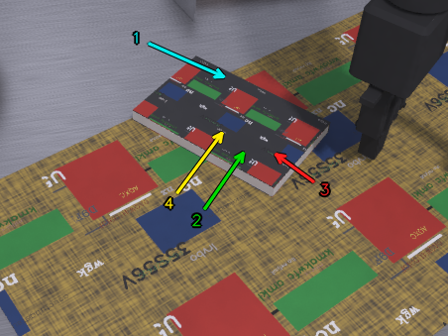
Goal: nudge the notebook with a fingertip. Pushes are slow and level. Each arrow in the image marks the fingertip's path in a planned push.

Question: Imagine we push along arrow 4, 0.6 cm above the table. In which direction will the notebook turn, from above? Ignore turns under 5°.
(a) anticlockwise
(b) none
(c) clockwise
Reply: b
